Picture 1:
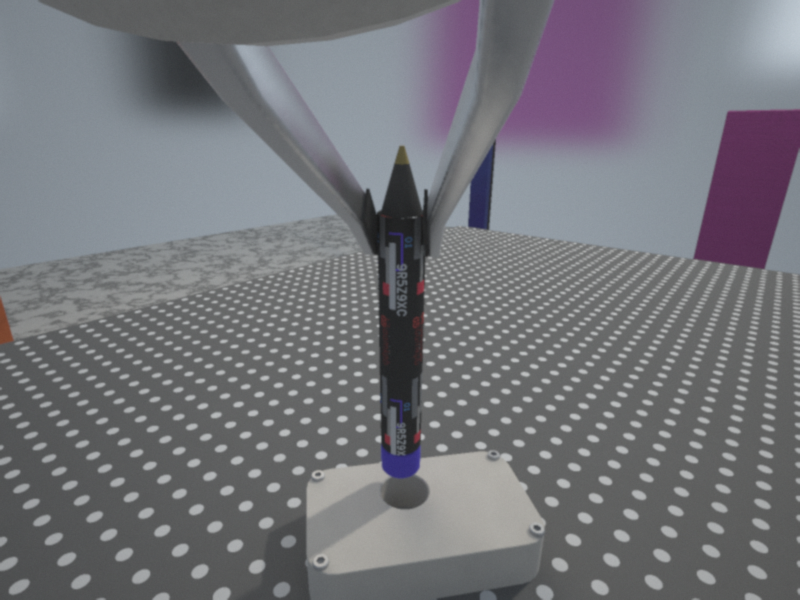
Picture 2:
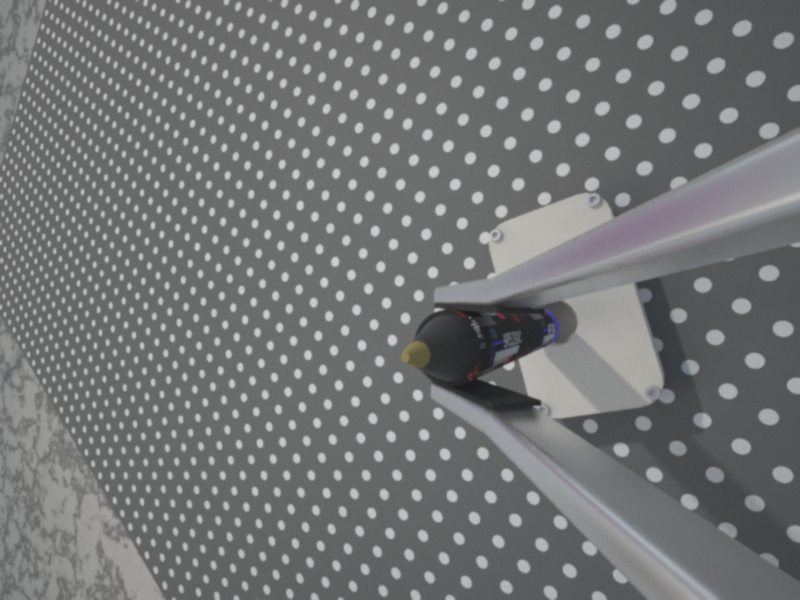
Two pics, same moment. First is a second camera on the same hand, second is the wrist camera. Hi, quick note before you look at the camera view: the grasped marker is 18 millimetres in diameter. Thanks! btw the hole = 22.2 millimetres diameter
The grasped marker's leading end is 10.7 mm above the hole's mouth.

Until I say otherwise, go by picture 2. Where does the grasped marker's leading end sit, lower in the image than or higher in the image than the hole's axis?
lower

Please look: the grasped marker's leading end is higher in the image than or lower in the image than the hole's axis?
lower
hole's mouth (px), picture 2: (552, 322)
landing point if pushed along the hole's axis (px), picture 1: (400, 484)
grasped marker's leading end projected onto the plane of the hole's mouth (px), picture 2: (544, 326)
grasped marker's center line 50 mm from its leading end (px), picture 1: (401, 373)
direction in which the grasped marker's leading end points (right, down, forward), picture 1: [0.00, 0.92, 0.40]
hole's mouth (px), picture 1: (404, 490)
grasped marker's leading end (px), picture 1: (400, 465)
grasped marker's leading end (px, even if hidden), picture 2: (539, 327)
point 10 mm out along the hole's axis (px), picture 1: (404, 472)
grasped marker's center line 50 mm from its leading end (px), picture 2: (514, 333)

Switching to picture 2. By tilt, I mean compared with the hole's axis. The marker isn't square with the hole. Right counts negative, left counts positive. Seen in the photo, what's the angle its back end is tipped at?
-3.8°
